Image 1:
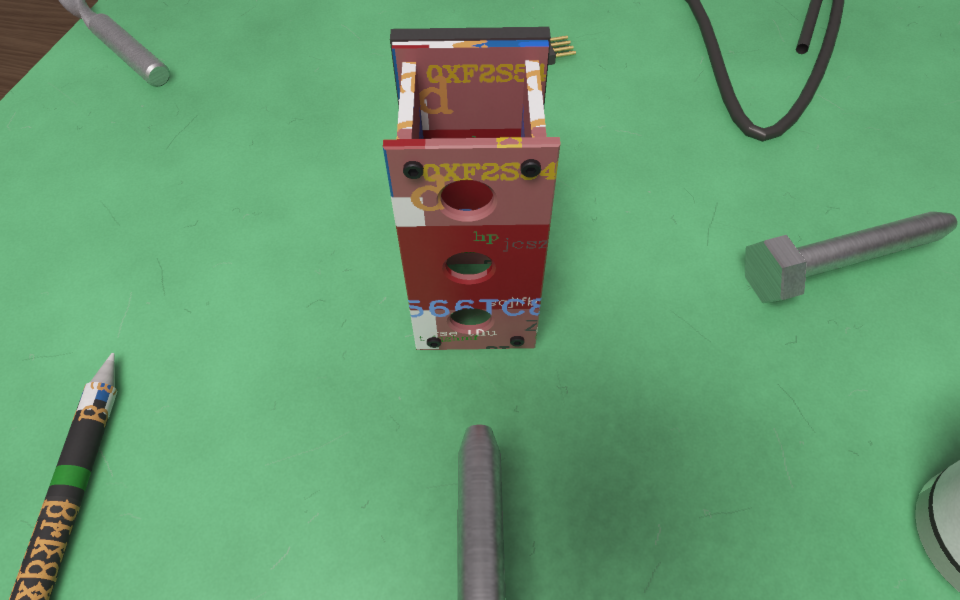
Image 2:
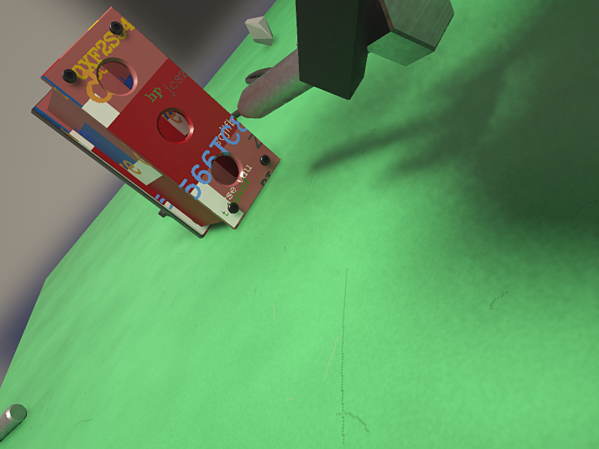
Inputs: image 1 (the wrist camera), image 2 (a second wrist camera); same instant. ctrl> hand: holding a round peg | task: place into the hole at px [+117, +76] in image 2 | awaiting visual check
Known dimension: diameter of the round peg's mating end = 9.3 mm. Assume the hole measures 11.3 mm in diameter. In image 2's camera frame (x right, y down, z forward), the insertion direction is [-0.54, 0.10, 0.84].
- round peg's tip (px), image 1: (478,429)
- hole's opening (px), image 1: (466,201)
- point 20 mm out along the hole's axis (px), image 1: (467,277)
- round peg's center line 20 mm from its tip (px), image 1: (480,521)
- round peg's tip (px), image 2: (246,108)
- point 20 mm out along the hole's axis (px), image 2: (131,52)
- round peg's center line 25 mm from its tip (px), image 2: (291,77)
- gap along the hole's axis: 3.75 cm
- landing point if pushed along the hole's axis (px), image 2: (199,140)
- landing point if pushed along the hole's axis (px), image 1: (476,291)

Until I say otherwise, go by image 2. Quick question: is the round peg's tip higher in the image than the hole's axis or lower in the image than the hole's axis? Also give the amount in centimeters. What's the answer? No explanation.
lower, 1.68 cm
